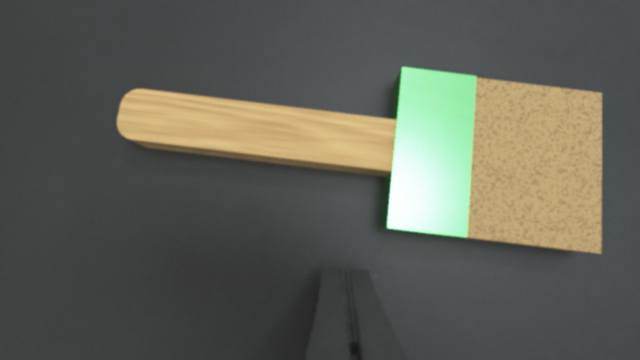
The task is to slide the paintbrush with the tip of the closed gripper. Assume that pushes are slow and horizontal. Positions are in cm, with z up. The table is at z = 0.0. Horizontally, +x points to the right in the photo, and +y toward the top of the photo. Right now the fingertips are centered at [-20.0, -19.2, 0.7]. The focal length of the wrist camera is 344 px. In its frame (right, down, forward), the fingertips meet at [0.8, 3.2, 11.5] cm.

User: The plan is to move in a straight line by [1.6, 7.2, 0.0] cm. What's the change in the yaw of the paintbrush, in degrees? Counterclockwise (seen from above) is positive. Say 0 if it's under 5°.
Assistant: -23

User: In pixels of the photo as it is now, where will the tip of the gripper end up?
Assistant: [386, 72]

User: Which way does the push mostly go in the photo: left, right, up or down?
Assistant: up
